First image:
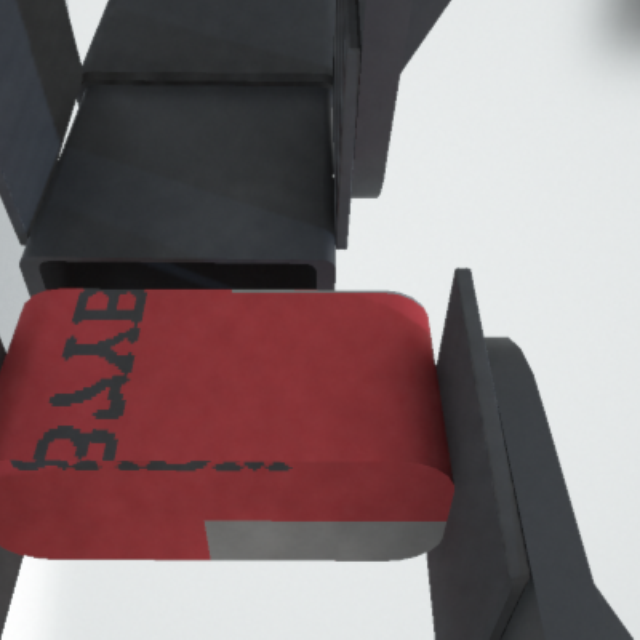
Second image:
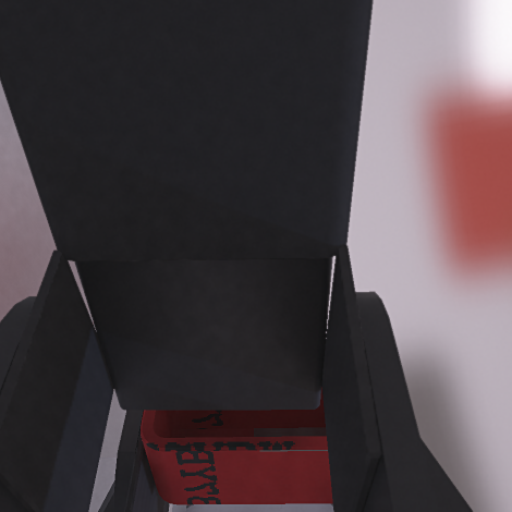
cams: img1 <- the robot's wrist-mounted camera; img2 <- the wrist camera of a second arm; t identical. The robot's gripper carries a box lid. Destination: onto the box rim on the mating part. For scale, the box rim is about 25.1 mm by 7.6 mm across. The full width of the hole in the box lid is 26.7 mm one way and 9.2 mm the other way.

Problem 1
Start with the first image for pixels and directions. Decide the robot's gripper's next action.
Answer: Move the box lid 4.2 mm left. Then slide it straight on.
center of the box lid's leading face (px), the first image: (227, 344)
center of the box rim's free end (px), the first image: (180, 291)
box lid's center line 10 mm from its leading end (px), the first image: (217, 457)
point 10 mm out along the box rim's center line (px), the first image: (163, 392)
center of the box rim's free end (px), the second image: (220, 384)
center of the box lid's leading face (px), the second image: (254, 406)
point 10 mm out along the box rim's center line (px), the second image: (225, 428)
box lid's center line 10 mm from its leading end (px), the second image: (257, 447)
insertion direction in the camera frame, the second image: [-0.03, -0.77, -0.64]
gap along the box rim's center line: 5.2 mm
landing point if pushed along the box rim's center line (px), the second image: (253, 382)
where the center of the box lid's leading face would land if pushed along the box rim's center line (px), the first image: (232, 294)
